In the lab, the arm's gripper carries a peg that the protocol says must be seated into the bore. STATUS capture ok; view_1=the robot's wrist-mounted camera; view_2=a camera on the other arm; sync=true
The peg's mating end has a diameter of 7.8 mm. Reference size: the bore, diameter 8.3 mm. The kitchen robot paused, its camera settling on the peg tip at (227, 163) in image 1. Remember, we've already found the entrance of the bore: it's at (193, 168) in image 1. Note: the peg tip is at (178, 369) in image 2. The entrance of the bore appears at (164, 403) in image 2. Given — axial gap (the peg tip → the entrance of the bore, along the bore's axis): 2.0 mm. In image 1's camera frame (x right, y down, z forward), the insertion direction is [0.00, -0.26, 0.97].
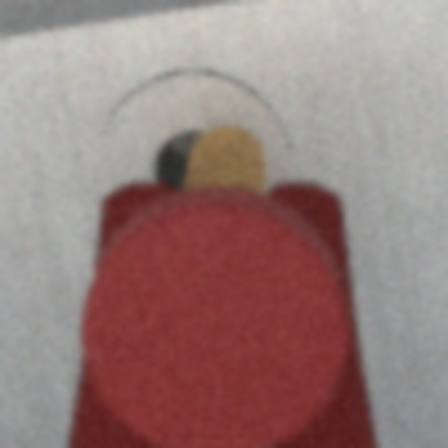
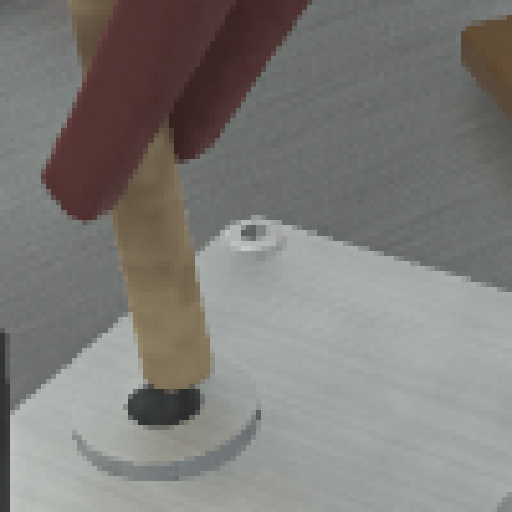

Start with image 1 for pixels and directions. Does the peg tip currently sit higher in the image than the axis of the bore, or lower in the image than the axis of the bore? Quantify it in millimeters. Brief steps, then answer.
Tip at (227, 163), bore at (193, 168)
Gap along the axis ≈ 2.0 mm
Pushed straight in, it lands at (227, 158)
Its miss has a component of 10.5 px toward the top of the picture
Scale that way ≈ 9.24 px/mm
Offset = 10.5 / 9.24 = 1.1 mm
So: 1.1 mm higher

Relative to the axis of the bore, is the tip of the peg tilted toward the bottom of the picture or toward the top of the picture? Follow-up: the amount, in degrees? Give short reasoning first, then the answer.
Tip at (227, 163)
50 mm back along its center line: (216, 306)
If it were straight, that would be at (230, 335)
The difference has a component of 29.3 px toward the top of the picture
At about 12.85 px/mm, that's 29.3 / 12.85 = 2.3 mm
Its tail end leans asin(2.3 / 50) = 3° that way, so its tip points toward the bottom of the picture
So: 3° down

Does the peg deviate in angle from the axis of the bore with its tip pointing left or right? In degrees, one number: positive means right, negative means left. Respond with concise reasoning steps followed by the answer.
Tip at (227, 163)
50 mm back along its center line: (216, 306)
If it were straight, that would be at (230, 335)
The difference has a component of 13.2 px left
At about 13.64 px/mm, that's 13.2 / 13.64 = 1.0 mm
Its tail end leans asin(1.0 / 50) = 1° that way, so its tip points right
So: 1

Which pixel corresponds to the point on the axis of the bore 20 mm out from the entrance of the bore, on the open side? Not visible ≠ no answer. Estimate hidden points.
(190, 224)

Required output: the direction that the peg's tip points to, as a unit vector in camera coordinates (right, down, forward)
[0.02, -0.22, 0.98]

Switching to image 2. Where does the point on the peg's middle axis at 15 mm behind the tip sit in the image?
(156, 254)

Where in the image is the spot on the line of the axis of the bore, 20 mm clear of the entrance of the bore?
(142, 250)

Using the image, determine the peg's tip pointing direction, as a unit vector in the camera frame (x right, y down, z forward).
[0.16, 0.86, 0.49]

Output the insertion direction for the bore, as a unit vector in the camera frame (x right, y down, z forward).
[0.12, 0.85, 0.51]

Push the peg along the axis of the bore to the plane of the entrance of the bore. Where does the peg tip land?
(180, 383)

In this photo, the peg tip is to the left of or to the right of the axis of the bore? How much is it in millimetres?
2.0 mm right

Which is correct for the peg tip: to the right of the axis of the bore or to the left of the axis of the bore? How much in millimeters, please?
2.0 mm right
